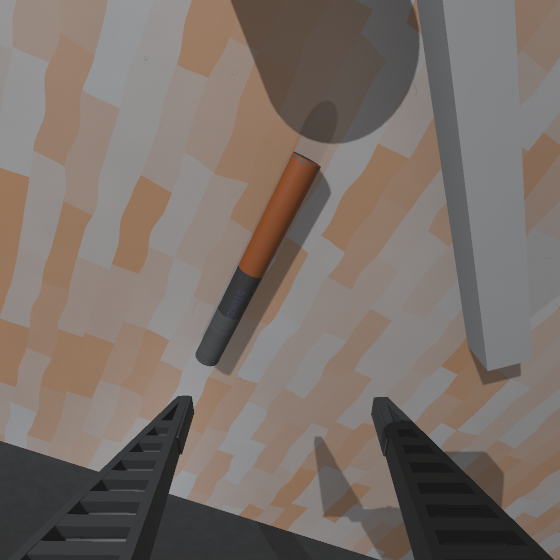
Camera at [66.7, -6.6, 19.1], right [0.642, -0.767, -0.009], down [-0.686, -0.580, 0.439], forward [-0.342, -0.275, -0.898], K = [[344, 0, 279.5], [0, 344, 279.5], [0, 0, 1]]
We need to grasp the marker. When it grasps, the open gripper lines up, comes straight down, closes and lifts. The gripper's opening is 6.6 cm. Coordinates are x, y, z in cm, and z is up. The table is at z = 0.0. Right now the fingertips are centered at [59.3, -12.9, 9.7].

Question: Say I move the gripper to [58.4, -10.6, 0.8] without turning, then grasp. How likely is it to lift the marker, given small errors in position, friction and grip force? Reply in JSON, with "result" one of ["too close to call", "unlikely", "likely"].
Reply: {"result": "too close to call"}
